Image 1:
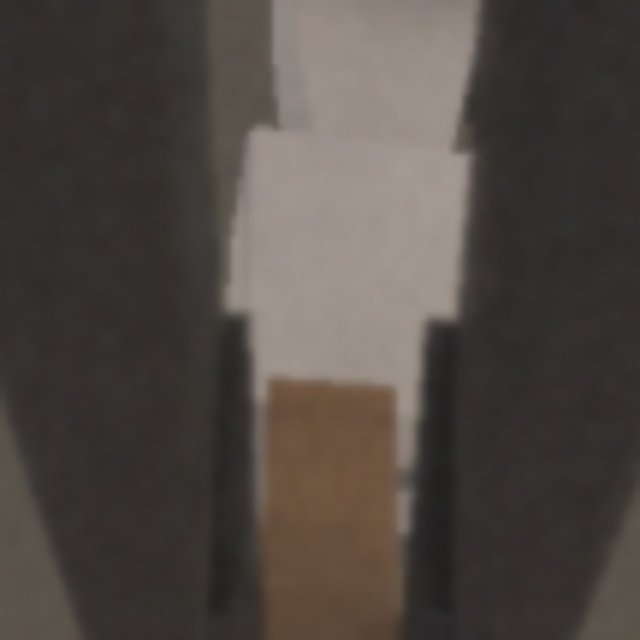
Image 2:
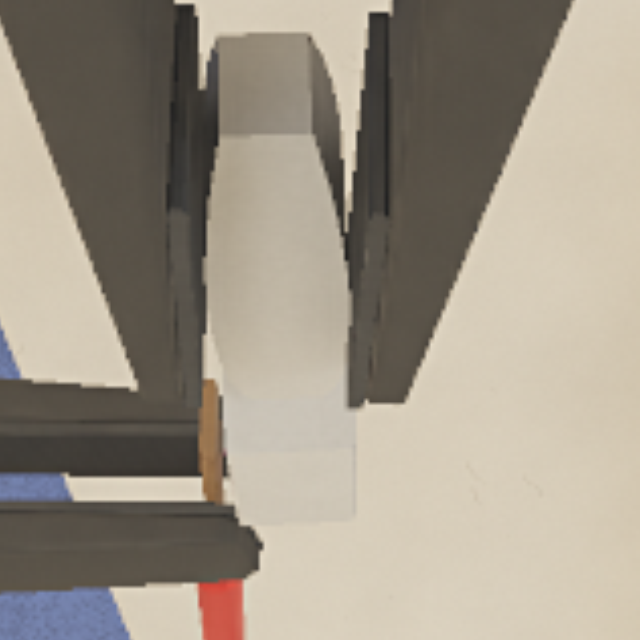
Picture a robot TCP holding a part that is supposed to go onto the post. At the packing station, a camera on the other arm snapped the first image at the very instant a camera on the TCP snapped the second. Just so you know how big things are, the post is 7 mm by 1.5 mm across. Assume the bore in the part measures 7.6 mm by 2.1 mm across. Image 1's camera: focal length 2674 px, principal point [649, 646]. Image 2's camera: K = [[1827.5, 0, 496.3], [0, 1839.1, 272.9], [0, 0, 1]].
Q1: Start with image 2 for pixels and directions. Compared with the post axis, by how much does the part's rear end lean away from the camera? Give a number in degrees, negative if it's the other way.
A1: -1

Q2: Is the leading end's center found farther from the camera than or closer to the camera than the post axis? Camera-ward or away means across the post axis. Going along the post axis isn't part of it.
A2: Closer

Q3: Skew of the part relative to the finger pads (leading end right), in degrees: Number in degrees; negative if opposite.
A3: 3

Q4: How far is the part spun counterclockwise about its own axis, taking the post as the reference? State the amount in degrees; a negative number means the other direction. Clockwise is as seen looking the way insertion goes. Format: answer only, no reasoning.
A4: 3

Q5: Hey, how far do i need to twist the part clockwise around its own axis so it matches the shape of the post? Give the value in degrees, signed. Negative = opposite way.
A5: 3

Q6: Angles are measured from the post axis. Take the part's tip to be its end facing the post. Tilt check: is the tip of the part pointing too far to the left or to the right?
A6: right

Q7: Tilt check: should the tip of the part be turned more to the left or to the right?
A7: left

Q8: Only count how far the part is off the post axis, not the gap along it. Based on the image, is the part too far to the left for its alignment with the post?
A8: No
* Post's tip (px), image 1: [331, 390]
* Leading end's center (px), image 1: [368, 476]
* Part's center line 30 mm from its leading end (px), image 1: [375, 100]
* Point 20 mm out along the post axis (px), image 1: [333, 135]
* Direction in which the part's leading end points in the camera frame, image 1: [0.05, 0.83, -0.56]
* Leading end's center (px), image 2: [294, 440]
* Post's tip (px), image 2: [208, 414]
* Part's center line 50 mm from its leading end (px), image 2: [274, 203]
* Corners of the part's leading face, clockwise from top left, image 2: [234, 361], [348, 356], [356, 521], [238, 528]
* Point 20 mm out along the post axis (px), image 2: [202, 331]
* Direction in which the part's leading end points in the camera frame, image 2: [-0.07, 0.41, 0.91]
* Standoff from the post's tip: 1.0 mm
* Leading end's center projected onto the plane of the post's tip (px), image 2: [294, 443]
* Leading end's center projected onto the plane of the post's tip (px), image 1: [368, 489]
